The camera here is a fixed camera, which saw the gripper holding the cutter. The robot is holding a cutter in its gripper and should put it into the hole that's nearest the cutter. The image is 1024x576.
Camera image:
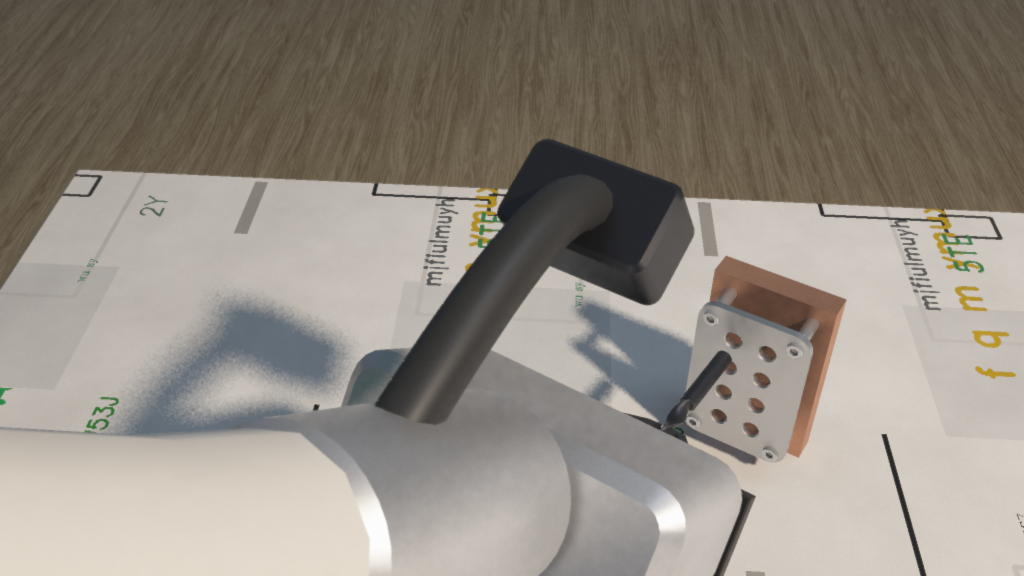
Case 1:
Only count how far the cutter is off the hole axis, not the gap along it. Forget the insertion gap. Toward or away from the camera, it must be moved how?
Toward the camera
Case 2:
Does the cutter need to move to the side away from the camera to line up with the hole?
No
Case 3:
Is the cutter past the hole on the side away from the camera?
Yes
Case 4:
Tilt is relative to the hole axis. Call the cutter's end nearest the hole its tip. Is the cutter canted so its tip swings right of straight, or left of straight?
Right
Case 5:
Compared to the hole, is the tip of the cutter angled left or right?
Right.
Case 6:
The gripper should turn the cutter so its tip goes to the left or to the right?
So the tip goes to the left.
